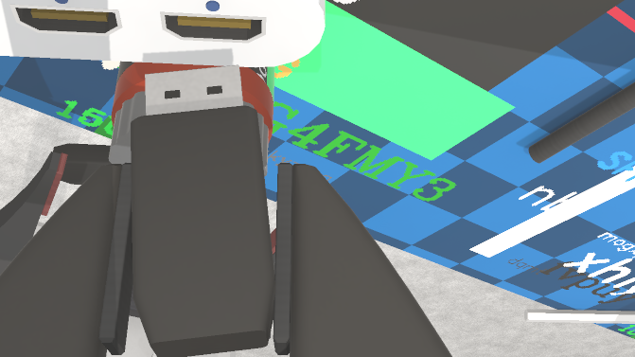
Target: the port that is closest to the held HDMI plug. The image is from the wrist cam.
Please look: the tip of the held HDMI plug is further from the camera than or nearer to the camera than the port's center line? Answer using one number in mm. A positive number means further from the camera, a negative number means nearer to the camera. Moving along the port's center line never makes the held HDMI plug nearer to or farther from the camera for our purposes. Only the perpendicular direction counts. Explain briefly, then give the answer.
Tip at (194, 77), port at (214, 28)
Gap along the axis ≈ 7.6 mm
Pushed straight in, it lands at (197, 37)
Its miss has a component of 10.9 px further from the camera
Scale that way ≈ 4.07 px/mm
Offset = 10.9 / 4.07 = 2.7 mm
So: 2.7
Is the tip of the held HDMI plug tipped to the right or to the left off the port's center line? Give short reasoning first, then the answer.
Tip at (194, 77)
30 mm back along its center line: (205, 260)
If it were straight, that would be at (177, 261)
The difference has a component of 27.8 px to the right
At about 7.56 px/mm, that's 27.8 / 7.56 = 3.7 mm
Its back end leans asin(3.7 / 30) = 7° that way, so its tip points to the left
So: Left
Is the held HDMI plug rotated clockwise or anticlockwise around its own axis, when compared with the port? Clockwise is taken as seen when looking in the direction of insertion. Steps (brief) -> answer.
Across its tip, its midline runs from (147, 81) to (240, 72)
Matched to the port, that would run from (147, 79) to (240, 74)
So it's rolled about 4° anticlockwise
So: Anticlockwise
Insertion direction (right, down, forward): [0.00, -0.88, 0.48]
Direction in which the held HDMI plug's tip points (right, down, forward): [-0.12, -0.88, 0.46]
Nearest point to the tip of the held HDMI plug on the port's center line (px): (210, 68)
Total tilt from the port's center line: 7 deg
